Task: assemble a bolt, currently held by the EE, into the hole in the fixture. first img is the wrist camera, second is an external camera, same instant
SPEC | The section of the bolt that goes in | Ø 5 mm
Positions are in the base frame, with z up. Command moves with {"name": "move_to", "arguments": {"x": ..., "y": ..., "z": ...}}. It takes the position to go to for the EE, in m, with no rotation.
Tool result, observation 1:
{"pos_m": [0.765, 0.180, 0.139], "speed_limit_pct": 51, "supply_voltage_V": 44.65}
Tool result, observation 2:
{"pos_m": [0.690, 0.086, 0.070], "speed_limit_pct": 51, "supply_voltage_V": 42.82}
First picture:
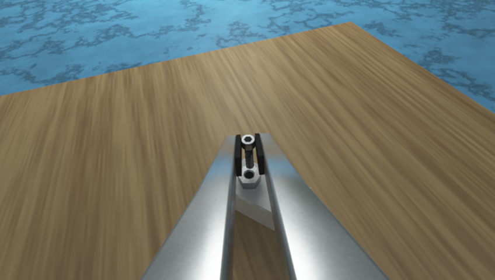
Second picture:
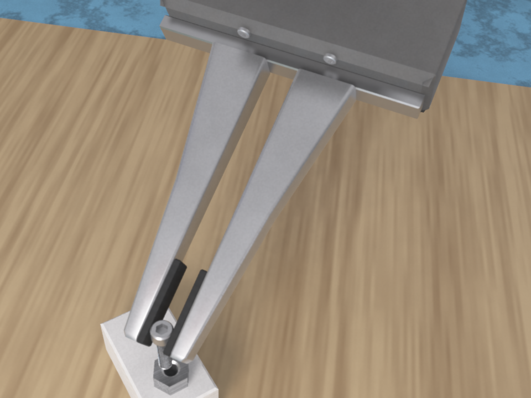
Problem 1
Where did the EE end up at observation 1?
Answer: [0.765, 0.180, 0.139]
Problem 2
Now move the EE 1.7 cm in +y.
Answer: {"name": "move_to", "arguments": {"x": 0.690, "y": 0.103, "z": 0.070}}
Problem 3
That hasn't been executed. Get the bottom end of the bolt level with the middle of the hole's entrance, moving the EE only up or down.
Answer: {"name": "move_to", "arguments": {"x": 0.690, "y": 0.086, "z": 0.064}}
